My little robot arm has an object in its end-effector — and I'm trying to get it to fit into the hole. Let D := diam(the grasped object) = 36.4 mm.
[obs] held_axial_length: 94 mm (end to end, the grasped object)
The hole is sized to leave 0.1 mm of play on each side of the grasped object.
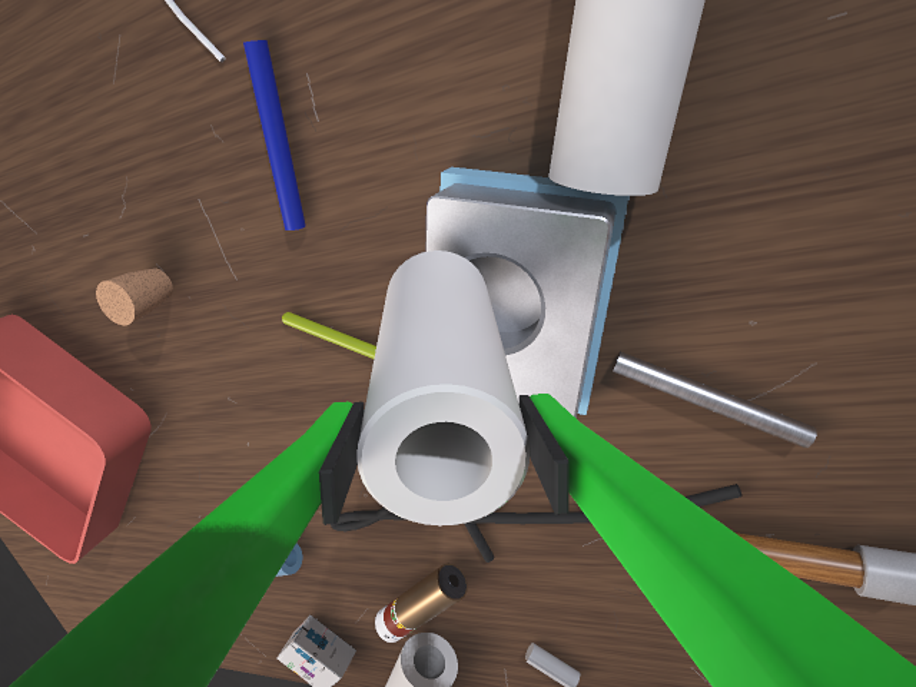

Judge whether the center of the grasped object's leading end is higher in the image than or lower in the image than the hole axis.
Higher

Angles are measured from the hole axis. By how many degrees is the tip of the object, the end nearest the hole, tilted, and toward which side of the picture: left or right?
21.1° to the left

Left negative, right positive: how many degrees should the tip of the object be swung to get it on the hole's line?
21.1°
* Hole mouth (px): (490, 306)
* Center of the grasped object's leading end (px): (437, 299)
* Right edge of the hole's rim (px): (539, 313)
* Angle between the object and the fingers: 15.4 degrees
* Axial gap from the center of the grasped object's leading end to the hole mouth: 8.2 mm
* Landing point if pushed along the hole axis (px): (445, 291)
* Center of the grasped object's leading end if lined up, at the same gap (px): (483, 315)
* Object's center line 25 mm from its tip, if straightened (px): (410, 328)
